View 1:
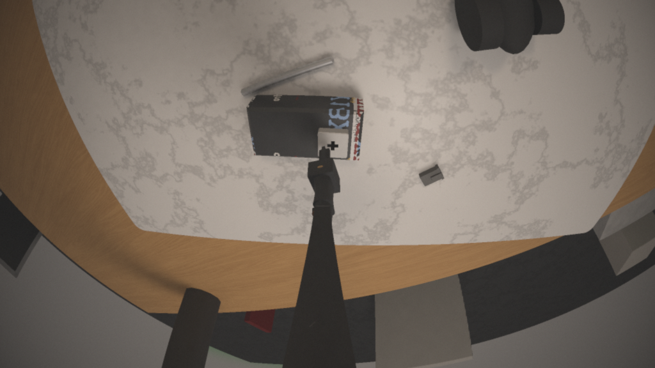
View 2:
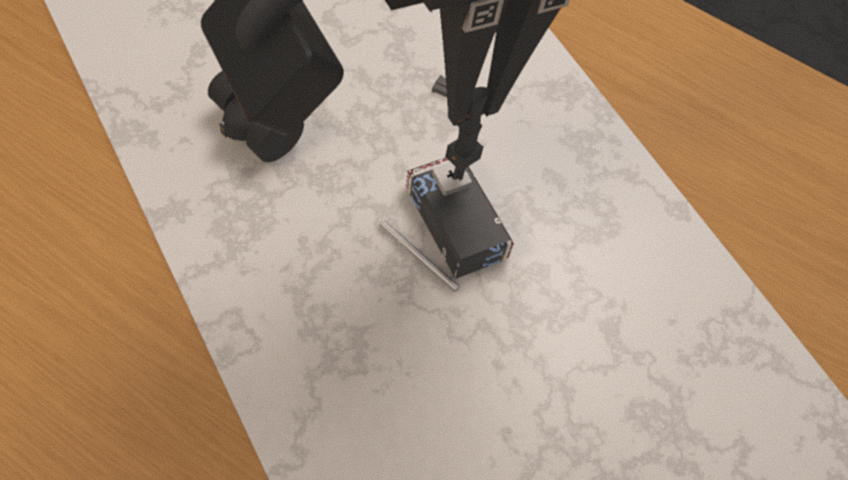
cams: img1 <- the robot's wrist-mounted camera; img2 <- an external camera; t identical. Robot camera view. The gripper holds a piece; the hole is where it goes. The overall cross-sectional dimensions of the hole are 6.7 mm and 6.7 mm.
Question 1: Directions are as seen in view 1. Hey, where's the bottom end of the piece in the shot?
[324, 150]

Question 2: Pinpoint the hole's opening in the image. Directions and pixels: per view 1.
[332, 145]

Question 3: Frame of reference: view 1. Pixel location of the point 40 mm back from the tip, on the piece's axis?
[324, 202]

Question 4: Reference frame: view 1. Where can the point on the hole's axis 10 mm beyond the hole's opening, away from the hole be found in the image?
[331, 155]

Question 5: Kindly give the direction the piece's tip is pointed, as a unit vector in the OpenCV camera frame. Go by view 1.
[0.00, -0.73, 0.69]

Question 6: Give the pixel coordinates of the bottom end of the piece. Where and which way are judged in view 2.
[458, 177]

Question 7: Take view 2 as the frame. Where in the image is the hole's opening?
[452, 174]

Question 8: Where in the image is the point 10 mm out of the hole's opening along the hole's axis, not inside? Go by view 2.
[454, 165]

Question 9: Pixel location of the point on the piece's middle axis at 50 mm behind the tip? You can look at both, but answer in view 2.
[472, 119]

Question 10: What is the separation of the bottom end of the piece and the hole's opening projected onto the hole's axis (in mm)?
3 mm

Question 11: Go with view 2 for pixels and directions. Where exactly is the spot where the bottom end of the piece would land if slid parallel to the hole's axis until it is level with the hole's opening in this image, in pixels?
[457, 180]

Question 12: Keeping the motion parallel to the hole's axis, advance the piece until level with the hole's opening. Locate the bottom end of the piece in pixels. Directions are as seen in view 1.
[325, 147]

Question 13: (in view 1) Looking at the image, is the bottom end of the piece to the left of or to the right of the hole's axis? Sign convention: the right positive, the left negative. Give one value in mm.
-4

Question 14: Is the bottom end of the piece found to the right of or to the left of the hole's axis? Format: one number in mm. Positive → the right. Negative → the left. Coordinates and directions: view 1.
-4

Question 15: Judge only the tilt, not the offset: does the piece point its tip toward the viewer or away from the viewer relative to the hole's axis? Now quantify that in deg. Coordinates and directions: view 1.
Toward, 4.1 degrees

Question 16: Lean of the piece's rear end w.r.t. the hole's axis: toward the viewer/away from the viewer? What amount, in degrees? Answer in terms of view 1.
Away, 4.1 degrees

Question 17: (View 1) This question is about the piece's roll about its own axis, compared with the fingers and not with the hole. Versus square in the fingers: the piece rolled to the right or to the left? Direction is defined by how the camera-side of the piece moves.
Left

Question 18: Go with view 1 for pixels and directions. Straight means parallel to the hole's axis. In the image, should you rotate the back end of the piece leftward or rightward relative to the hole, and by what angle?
Leftward, 4.3°

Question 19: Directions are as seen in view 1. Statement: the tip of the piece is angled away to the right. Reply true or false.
false

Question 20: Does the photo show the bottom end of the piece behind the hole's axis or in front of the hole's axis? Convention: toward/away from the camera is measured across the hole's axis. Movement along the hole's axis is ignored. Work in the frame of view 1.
Behind

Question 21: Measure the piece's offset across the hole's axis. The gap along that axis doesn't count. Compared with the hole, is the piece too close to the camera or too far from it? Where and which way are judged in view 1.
Too far

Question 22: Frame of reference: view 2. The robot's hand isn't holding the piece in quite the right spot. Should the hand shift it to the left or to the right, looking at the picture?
It should shift it to the left.

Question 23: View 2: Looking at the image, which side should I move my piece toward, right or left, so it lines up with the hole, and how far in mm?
Left, 4 mm
